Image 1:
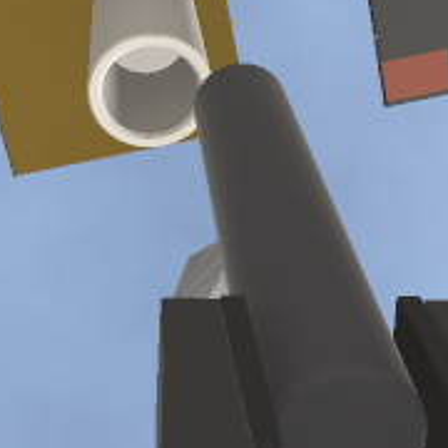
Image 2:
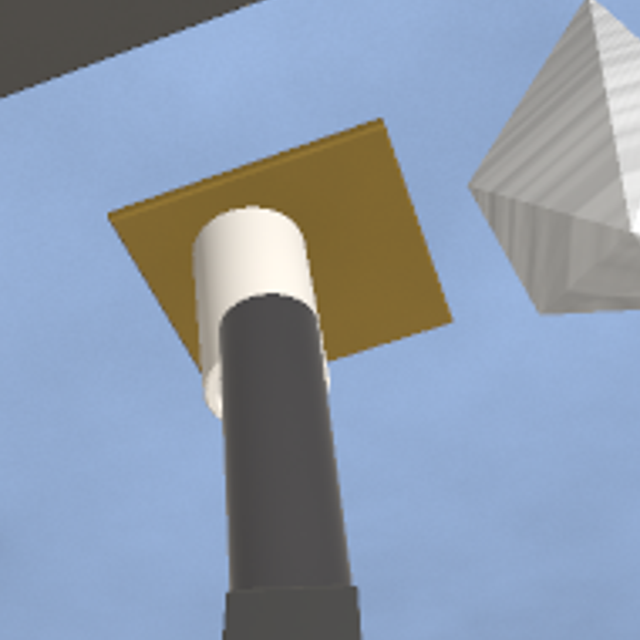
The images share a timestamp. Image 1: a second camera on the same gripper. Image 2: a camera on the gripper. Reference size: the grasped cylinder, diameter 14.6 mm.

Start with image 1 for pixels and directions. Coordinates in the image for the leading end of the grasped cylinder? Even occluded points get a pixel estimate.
(239, 104)

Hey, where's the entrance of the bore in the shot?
(150, 92)

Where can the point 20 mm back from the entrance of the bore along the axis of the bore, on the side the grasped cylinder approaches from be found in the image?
(156, 162)

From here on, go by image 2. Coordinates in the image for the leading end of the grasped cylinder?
(268, 326)

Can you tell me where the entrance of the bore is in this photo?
(267, 390)

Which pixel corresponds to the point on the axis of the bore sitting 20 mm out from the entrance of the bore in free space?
(280, 493)

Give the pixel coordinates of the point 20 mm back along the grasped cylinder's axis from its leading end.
(277, 431)

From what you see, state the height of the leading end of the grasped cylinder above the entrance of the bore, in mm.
0.4

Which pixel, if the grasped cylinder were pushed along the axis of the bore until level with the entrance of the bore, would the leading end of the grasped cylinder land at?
(268, 324)

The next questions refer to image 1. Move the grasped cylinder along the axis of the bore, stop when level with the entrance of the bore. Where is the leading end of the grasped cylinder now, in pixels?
(239, 103)

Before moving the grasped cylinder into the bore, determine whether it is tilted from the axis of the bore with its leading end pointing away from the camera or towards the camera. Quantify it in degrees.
2° away

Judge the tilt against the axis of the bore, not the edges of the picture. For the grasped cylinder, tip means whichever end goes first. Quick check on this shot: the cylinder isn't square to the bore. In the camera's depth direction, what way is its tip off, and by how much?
Away from the camera, 2°

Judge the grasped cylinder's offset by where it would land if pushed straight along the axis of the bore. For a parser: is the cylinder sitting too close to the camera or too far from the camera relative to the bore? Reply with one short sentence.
It is too far from the camera.

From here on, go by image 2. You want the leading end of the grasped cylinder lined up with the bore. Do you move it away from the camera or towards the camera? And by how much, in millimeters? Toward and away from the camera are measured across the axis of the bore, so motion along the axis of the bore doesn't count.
14.0 mm away
